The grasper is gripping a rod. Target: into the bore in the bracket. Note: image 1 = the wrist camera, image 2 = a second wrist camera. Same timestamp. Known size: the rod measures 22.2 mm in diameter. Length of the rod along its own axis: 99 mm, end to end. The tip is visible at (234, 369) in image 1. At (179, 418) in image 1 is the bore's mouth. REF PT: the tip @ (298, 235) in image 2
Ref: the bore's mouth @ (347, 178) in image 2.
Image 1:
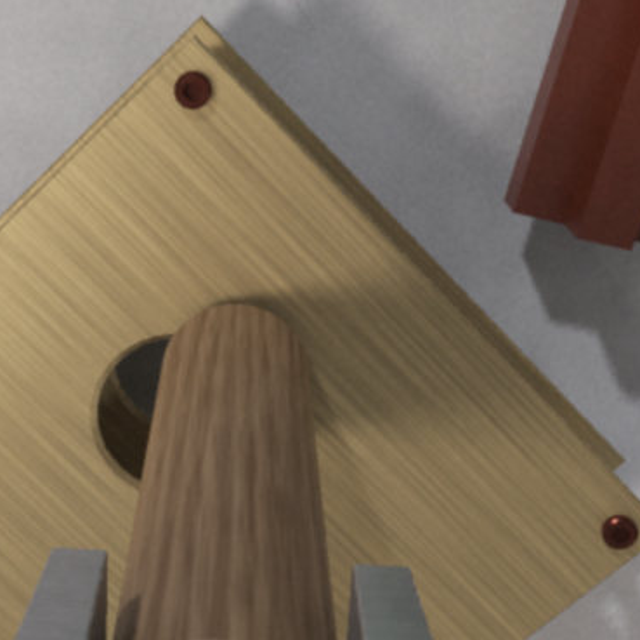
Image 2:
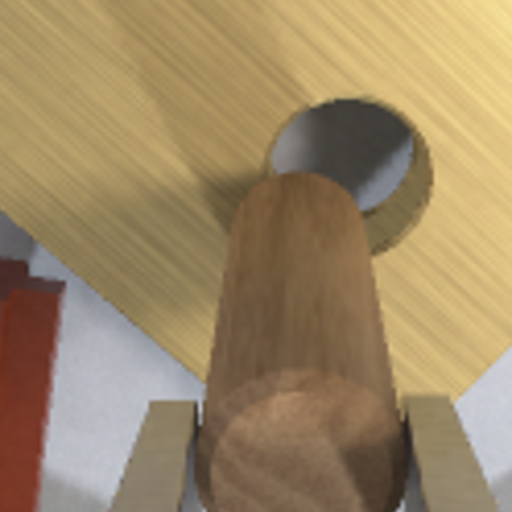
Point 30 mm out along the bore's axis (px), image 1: (167, 500)
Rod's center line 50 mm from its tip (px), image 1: (229, 512)
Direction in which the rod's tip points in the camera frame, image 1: [0.07, -0.32, 0.95]
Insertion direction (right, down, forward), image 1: [0.08, -0.31, 0.95]
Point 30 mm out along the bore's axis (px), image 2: (355, 222)
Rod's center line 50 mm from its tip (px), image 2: (299, 328)
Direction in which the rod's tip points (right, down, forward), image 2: [0.00, -0.31, 0.95]
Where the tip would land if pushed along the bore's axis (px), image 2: (298, 233)
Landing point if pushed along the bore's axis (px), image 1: (235, 366)
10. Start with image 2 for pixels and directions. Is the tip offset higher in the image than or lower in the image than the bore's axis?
Lower
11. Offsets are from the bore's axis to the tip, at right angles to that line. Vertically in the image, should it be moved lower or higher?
Higher
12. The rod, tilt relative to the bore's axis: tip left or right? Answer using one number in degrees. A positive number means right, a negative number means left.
0
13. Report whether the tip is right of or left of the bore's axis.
Left
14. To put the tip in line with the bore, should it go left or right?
Right
